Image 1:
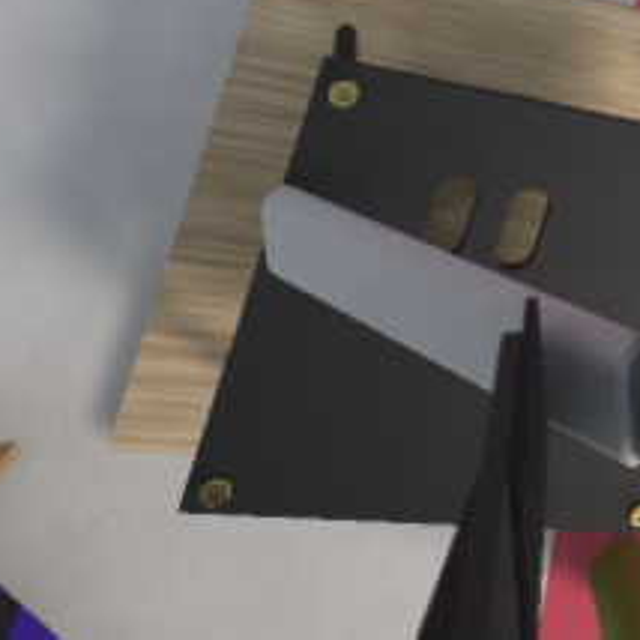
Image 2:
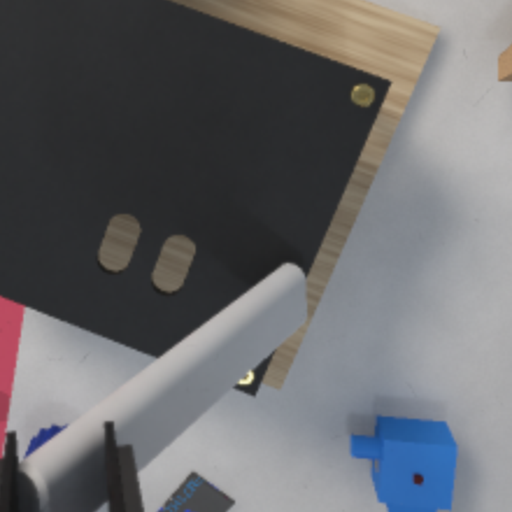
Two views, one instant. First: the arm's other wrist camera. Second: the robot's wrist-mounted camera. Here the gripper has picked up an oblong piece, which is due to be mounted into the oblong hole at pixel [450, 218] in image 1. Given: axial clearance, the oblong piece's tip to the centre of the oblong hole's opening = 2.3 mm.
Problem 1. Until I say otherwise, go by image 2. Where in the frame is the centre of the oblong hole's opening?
(173, 265)

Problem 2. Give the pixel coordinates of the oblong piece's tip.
(294, 293)

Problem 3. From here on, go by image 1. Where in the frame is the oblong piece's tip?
(280, 228)

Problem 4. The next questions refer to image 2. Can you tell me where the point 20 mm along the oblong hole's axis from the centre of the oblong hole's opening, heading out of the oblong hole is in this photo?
(167, 299)

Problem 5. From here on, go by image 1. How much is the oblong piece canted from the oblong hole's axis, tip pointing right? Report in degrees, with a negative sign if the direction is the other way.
-33

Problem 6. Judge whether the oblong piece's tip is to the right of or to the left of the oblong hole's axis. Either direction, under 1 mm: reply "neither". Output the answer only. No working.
Left

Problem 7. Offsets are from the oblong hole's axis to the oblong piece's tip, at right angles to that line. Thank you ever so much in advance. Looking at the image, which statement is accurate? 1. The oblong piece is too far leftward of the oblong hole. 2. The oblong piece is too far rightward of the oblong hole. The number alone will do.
1

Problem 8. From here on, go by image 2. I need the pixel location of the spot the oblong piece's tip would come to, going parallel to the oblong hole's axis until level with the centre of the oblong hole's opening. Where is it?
(293, 289)

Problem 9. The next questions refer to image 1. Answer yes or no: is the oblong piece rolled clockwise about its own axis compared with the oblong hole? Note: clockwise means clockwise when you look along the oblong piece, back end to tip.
No

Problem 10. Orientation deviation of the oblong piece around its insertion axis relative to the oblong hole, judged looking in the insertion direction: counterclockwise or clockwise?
counterclockwise

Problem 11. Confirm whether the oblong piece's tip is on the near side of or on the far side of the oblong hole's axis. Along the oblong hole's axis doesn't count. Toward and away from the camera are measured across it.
Near side

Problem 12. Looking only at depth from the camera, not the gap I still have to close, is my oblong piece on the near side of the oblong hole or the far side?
It's on the near side.

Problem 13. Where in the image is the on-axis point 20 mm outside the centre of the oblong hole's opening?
(460, 269)

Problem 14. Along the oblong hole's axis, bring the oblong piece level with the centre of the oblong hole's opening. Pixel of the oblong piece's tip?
(281, 223)

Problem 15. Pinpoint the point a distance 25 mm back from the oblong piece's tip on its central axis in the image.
(355, 264)

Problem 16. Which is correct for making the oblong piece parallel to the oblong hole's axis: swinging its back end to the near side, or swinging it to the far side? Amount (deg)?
Far side, 5°

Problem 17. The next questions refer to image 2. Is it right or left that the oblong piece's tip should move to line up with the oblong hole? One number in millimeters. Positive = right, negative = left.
-32

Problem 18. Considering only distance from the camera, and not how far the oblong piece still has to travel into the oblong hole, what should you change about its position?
Move it closer to the camera
